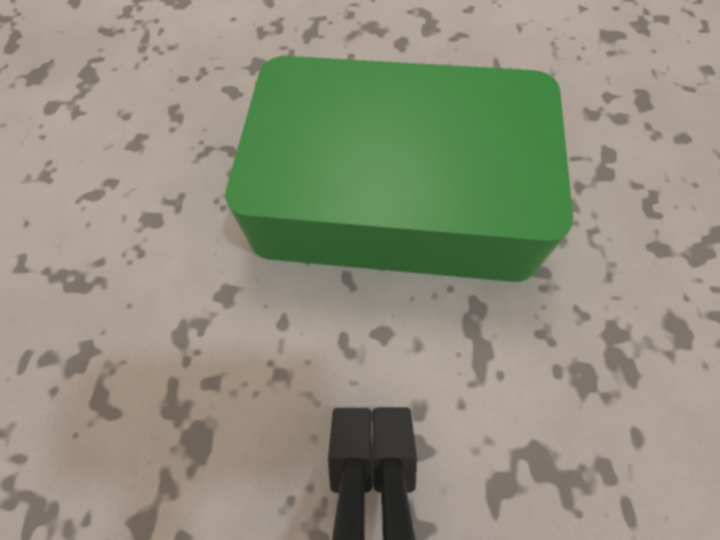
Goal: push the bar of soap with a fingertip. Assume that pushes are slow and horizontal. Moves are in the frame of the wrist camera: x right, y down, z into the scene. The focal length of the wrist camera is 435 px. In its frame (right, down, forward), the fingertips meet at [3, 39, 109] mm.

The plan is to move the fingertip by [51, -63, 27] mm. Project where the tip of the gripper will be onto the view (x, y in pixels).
[532, 191]

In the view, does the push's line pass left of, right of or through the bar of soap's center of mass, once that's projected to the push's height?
Right of it

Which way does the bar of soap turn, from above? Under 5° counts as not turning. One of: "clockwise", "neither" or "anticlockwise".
anticlockwise

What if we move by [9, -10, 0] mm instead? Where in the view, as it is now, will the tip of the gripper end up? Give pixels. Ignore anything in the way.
[407, 384]

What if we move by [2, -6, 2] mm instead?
[380, 397]
